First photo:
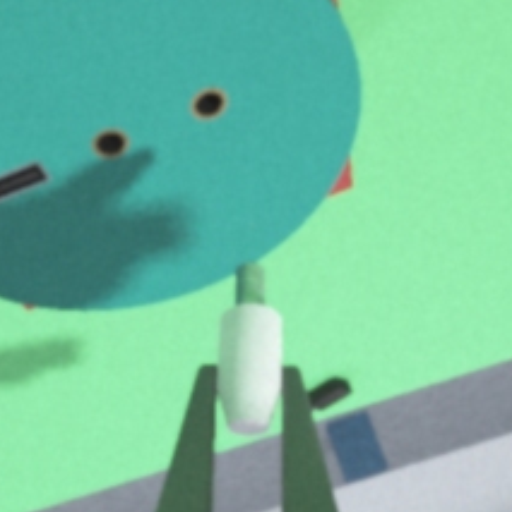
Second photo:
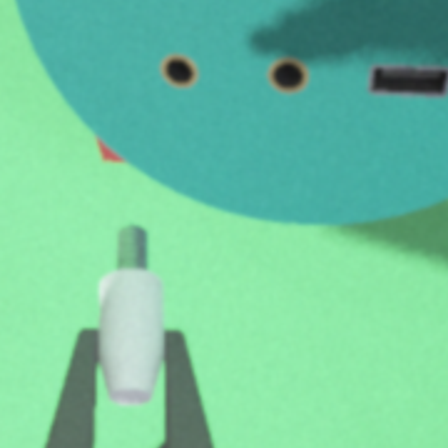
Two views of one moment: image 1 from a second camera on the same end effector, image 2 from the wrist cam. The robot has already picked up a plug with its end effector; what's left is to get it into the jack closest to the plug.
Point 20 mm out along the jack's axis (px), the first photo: (236, 181)
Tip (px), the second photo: (132, 231)
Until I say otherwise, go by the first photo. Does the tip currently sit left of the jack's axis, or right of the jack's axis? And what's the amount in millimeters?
Left, 3 mm
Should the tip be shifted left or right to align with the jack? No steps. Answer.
Right
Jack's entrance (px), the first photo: (209, 104)
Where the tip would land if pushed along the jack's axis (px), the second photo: (193, 74)
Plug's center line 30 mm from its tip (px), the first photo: (248, 422)
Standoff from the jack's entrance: 39 mm
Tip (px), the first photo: (250, 268)
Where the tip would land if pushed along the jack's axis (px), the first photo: (195, 107)
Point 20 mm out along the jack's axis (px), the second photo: (149, 146)
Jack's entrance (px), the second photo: (179, 71)
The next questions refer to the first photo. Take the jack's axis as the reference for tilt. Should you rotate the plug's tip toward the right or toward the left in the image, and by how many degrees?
Toward the left, 16°
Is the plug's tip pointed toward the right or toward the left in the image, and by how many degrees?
Toward the right, 16°
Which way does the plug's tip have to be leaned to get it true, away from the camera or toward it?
Toward
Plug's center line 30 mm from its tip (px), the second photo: (130, 391)
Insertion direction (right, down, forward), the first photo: [-0.28, -0.90, 0.35]
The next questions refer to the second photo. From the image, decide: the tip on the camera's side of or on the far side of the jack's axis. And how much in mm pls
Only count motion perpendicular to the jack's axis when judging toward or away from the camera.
Camera's side, 1 mm
